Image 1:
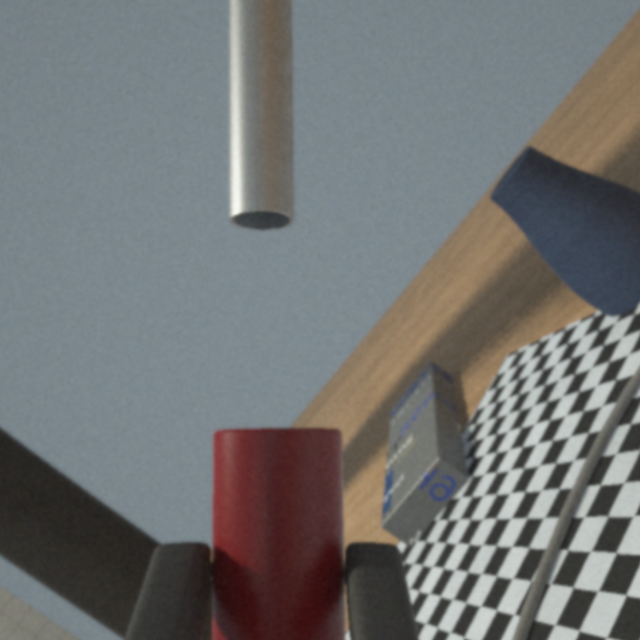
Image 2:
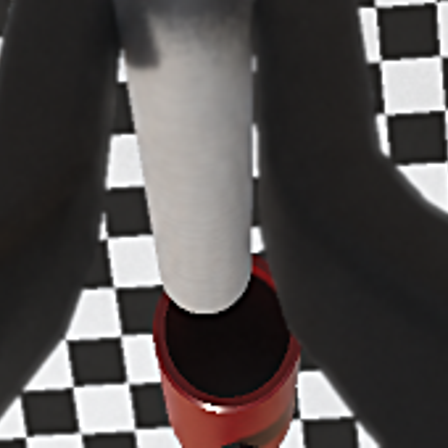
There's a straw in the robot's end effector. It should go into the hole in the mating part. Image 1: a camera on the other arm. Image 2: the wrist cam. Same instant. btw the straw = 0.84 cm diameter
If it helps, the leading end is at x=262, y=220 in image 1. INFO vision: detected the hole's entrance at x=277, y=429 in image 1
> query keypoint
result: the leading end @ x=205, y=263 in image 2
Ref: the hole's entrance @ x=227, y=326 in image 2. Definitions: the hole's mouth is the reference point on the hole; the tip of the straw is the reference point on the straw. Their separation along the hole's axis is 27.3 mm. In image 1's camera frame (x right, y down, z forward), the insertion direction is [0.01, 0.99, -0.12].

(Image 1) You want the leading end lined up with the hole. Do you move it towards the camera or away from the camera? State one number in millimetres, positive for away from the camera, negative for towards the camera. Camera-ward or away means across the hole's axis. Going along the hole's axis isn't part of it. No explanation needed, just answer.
-1
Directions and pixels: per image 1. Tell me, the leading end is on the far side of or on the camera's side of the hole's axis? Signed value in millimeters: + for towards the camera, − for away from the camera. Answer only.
-1
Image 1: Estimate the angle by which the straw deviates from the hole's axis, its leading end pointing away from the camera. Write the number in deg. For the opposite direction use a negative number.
0.0
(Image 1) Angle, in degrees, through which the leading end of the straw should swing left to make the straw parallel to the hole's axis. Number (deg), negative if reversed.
0.0
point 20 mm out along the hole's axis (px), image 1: x=276, y=272
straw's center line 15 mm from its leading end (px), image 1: x=261, y=111
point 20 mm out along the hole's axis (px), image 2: x=225, y=268
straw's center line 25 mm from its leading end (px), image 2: x=197, y=161
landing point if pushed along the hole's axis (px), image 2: x=211, y=343
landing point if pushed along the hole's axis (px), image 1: x=263, y=430
